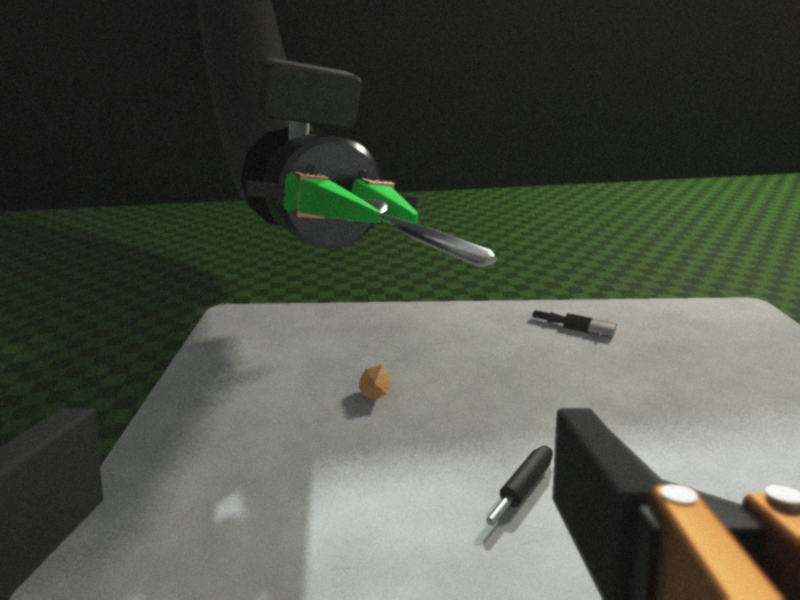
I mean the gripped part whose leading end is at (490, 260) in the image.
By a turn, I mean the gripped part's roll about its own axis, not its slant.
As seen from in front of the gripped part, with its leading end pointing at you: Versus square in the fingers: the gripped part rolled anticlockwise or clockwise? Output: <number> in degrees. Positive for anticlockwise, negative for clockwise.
23
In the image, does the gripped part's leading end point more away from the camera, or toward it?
Toward
